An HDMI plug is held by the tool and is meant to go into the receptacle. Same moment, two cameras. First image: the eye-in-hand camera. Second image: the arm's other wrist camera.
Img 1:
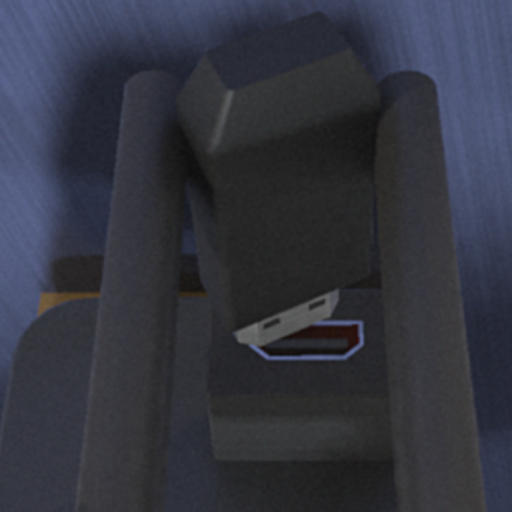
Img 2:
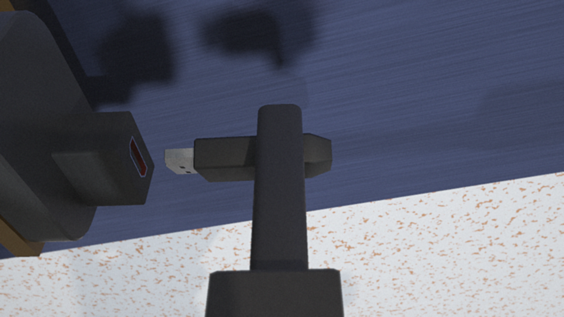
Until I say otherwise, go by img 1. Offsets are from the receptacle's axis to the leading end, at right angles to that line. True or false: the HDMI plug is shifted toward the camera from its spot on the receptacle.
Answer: True

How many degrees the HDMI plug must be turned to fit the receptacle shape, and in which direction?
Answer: 26° clockwise

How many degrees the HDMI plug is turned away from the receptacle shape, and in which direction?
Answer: 26° counterclockwise

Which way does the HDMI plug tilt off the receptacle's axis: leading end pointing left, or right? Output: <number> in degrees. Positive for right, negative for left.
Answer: 1
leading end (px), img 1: [287, 318]
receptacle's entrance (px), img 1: [306, 340]
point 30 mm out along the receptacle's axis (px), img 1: [307, 203]
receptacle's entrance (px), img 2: [137, 159]
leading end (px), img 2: [171, 163]
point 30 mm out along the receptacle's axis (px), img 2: [234, 155]
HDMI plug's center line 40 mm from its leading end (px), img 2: [305, 156]
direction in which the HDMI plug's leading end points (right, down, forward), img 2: [-1.00, 0.05, 0.06]
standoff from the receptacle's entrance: 11.9 mm
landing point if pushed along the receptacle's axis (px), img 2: [132, 164]
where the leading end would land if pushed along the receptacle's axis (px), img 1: [288, 367]

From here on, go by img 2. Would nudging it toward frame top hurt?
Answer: No

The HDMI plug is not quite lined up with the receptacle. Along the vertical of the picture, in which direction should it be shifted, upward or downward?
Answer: Upward
